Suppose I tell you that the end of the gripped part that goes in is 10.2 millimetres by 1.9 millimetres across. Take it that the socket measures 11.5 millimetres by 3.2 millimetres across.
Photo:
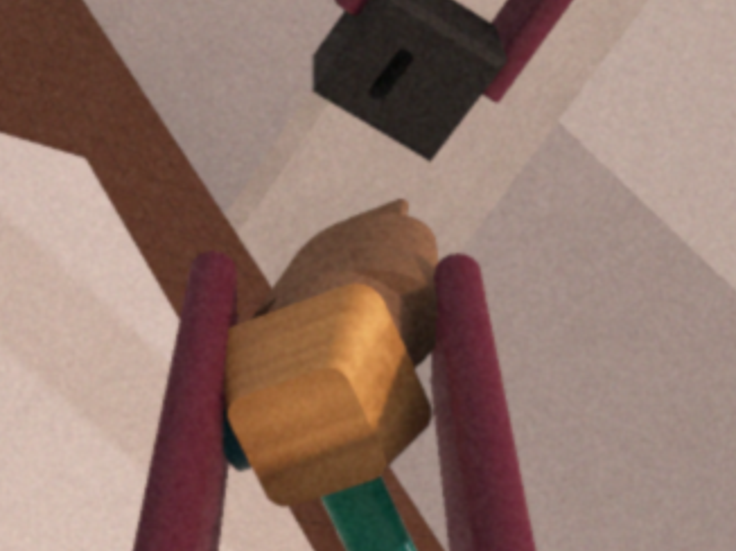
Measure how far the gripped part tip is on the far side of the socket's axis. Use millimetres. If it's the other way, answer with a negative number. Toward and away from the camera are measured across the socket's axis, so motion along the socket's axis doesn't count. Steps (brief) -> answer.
Leading end at (376, 213), socket at (390, 75)
Gap along the axis ≈ 52.4 mm
Pushed straight in, it lands at (364, 73)
Its miss has a component of 4.7 px nearer to the camera
Scale that way ≈ 5.07 px/mm
Offset = 4.7 / 5.07 = 0.9 mm
=> -0.9
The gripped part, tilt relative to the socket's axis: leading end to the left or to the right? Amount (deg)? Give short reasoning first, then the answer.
Leading end at (376, 213)
50 mm back along its center line: (328, 369)
If it were straight, that would be at (395, 432)
The difference has a component of 59.5 px to the left
At about 9.02 px/mm, that's 59.5 / 9.02 = 6.6 mm
Its rear end leans asin(6.6 / 50) = 8° that way, so its leading end points to the right
=> Right, 8°
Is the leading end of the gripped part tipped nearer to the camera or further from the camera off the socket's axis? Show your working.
Leading end at (376, 213)
50 mm back along its center line: (328, 369)
If it were straight, that would be at (395, 432)
The difference has a component of 61.9 px nearer to the camera
At about 7.55 px/mm, that's 61.9 / 7.55 = 8.2 mm
Its rear end leans asin(8.2 / 50) = 9° that way, so its leading end points further from the camera
=> Further
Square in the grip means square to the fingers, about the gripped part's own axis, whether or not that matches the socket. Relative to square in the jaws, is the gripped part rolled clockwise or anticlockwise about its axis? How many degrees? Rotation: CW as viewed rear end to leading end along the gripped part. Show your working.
Across its leading end, its midline runs from (347, 225) to (406, 202)
Square in the fingers, that would run from (344, 212) to (409, 215)
So it's rolled about 25° anticlockwise
=> Anticlockwise, 25°
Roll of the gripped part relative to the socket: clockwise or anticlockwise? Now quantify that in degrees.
Clockwise, 32°
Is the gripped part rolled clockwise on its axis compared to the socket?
Yes
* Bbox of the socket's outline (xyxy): [368, 49, 412, 101]
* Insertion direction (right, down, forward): [0.02, -0.36, 0.93]
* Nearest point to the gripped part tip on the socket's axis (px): (408, 216)
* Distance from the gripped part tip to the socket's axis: 4.6 mm
